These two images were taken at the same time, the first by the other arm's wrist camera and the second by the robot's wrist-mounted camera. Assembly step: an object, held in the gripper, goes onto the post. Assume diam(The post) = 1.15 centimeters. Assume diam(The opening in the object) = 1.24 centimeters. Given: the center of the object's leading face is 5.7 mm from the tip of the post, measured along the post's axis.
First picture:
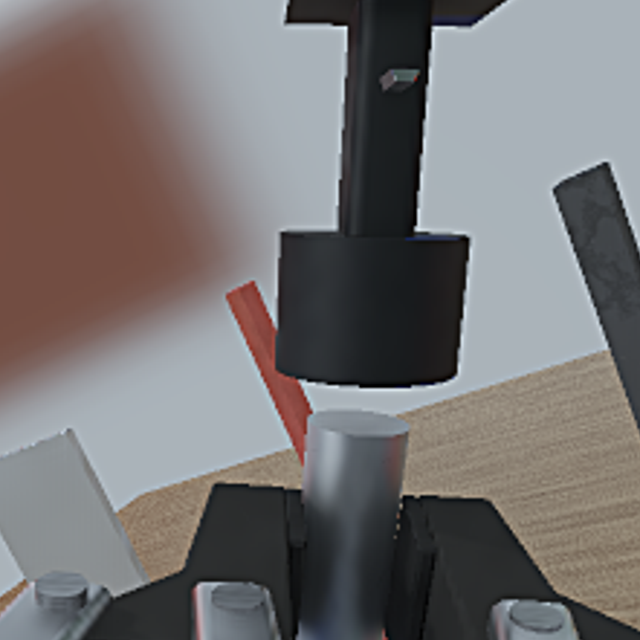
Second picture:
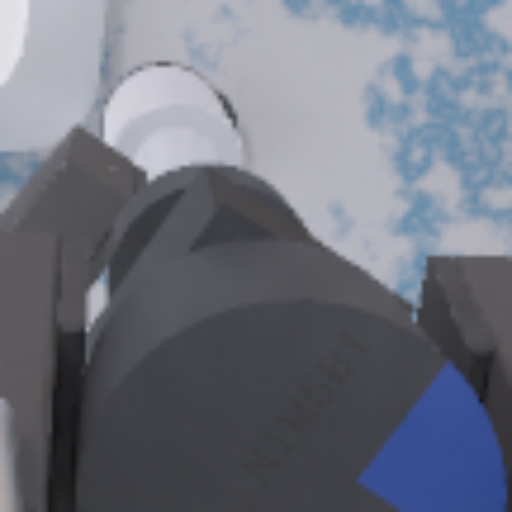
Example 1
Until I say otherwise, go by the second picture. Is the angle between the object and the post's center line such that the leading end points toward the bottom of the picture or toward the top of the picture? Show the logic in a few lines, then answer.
Leading end at x=205, y=262
50 mm back along its center line: x=249, y=390
If it were straight, that would be at x=253, y=424
The difference has a component of 33.8 px toward the top of the picture
At about 13.39 px/mm, that's 33.8 / 13.39 = 2.5 mm
Its back end leans asin(2.5 / 50) = 3° that way, so its leading end points toward the bottom of the picture
Answer: down
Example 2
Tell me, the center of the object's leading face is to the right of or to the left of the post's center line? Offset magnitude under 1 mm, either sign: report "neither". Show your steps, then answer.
Leading end at x=205, y=262, post at x=199, y=251
Gap along the axis ≈ 5.7 mm
Pushed straight on, it lands at x=202, y=249
Its miss has a component of 2.5 px to the right
Scale that way ≈ 9.67 px/mm
Offset = 2.5 / 9.67 = 0.3 mm
Answer: neither
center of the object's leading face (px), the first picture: x=364, y=371
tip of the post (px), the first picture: x=358, y=422
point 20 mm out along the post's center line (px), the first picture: x=378, y=237
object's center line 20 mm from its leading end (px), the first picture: x=377, y=179
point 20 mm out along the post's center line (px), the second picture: x=213, y=300
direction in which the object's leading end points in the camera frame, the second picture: [0.05, -0.25, 0.97]
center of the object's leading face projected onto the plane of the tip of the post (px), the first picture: x=359, y=421
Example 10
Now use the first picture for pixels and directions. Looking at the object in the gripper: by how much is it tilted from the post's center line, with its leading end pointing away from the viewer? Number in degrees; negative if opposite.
-2
